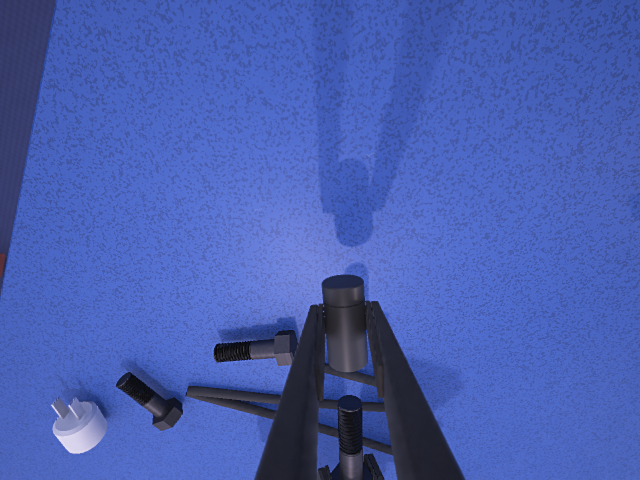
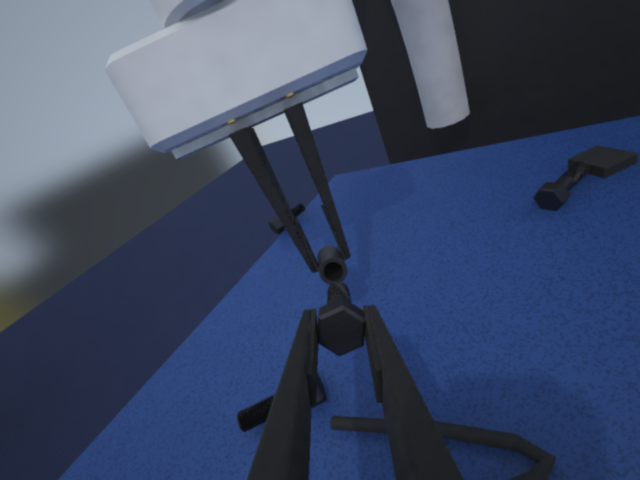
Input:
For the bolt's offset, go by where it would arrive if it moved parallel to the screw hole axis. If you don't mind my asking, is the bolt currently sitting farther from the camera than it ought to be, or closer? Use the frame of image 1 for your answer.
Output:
farther
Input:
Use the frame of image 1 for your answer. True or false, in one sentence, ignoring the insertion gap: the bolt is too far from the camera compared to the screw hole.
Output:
True, it is too far from the camera.
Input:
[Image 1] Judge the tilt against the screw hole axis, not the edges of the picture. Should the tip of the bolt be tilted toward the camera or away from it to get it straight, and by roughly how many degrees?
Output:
Toward the camera, 3°
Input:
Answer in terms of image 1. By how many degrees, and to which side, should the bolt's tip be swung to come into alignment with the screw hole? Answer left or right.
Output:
3 degrees, left
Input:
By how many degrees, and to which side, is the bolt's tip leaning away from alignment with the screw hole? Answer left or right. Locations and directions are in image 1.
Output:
3 degrees, right
